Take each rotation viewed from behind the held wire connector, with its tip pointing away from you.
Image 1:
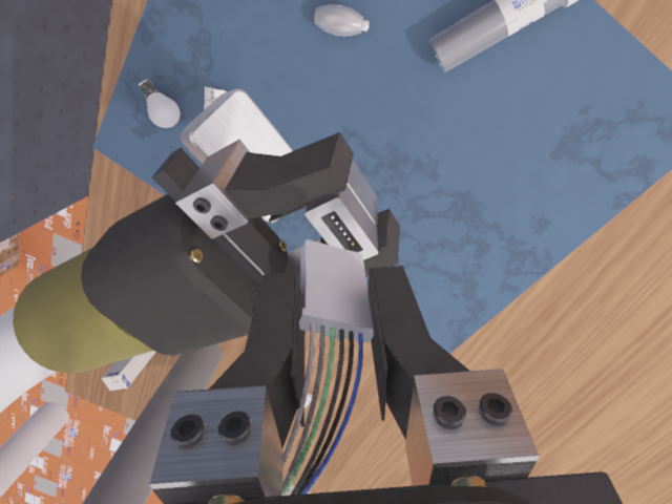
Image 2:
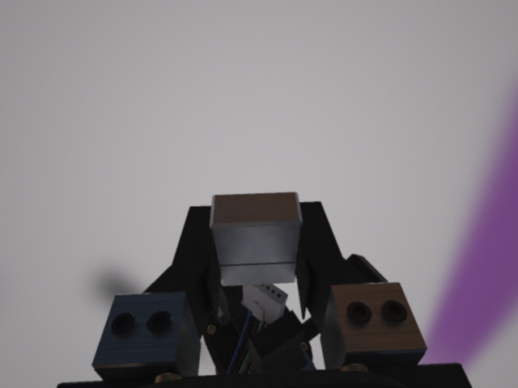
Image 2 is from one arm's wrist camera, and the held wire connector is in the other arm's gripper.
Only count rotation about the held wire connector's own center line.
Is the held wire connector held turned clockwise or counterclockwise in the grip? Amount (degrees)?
Clockwise, 23 degrees
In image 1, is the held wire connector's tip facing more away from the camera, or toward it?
Away
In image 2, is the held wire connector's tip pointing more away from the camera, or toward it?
Toward
